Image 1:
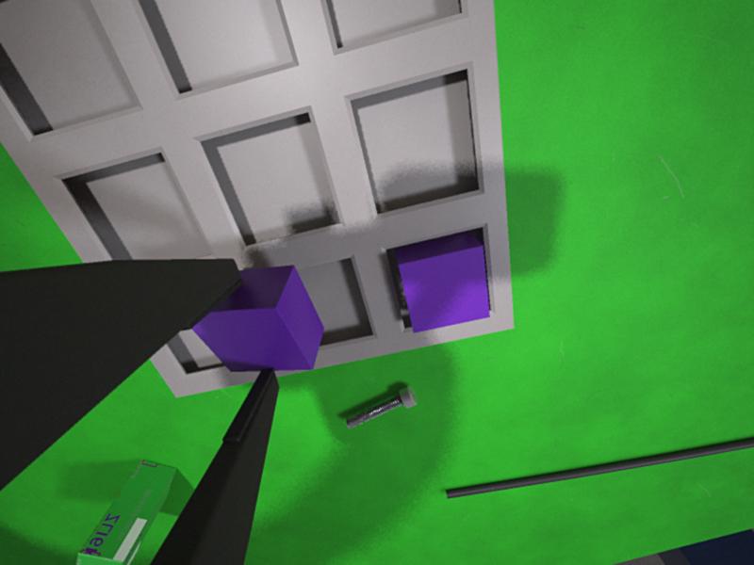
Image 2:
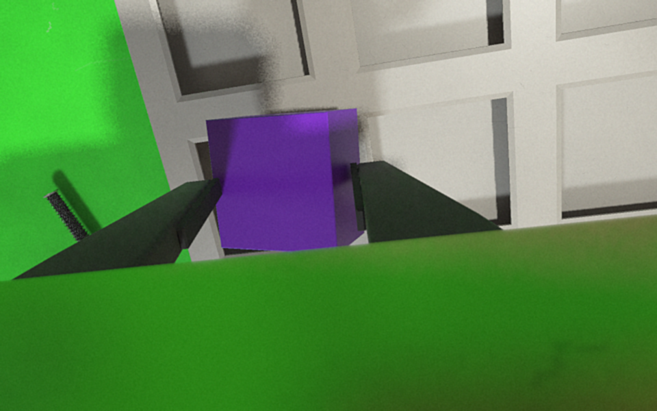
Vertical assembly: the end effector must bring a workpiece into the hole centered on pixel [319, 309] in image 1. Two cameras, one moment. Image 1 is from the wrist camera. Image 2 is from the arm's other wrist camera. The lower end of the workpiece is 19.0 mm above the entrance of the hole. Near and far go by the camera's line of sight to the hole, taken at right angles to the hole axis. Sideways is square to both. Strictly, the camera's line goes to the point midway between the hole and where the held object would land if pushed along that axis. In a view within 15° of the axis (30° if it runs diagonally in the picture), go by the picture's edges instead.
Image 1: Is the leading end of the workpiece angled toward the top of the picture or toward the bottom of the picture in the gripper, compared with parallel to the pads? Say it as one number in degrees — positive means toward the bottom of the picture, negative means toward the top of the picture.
-22
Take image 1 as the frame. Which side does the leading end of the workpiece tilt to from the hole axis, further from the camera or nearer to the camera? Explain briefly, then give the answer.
Leading end at (269, 301)
20 mm back along its center line: (250, 343)
If it were straight, that would be at (253, 330)
The difference has a component of 15.1 px further from the camera
At about 2.34 px/mm, that's 15.1 / 2.34 = 6.5 mm
Its back end leans asin(6.5 / 20) = 19° that way, so its leading end points nearer to the camera
Answer: nearer
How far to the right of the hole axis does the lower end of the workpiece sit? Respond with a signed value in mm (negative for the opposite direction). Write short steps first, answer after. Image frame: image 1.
Leading end at (269, 301), hole at (319, 309)
Gap along the axis ≈ 19.0 mm
Pushed straight in, it lands at (281, 281)
Its miss has a component of 45.3 px to the left
Scale that way ≈ 2.22 px/mm
Offset = 45.3 / 2.22 = 20.4 mm
Answer: -20.4
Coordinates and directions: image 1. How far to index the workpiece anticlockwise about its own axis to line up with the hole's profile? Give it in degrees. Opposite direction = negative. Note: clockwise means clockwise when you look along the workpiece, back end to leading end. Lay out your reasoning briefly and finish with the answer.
Across its leading end, its midline runs from (230, 304) to (310, 298)
Matched to the hole, that would run from (231, 306) to (310, 297)
So it's rolled about 3° clockwise
Answer: 3
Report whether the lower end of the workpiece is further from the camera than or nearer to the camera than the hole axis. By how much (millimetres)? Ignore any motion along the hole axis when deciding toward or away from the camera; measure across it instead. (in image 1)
nearer, 6.5 mm
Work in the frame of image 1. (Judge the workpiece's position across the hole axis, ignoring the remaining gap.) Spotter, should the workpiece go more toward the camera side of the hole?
No
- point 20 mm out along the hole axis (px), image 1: (312, 333)
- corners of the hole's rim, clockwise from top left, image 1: (259, 279), (350, 258), (373, 336), (291, 353)
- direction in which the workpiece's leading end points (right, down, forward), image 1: [0.09, -0.68, 0.72]
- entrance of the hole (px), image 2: (268, 195)
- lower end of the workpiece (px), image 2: (304, 172)
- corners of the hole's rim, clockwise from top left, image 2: (193, 143), (318, 125), (339, 244), (223, 257)
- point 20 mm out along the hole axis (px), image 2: (253, 218)
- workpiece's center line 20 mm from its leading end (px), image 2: (270, 185)
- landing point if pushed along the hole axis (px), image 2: (313, 154)
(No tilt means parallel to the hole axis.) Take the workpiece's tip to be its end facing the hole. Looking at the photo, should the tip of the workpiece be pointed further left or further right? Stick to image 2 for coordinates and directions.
It should be pointed further left.
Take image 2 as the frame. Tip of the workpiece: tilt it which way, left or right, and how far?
19° to the left
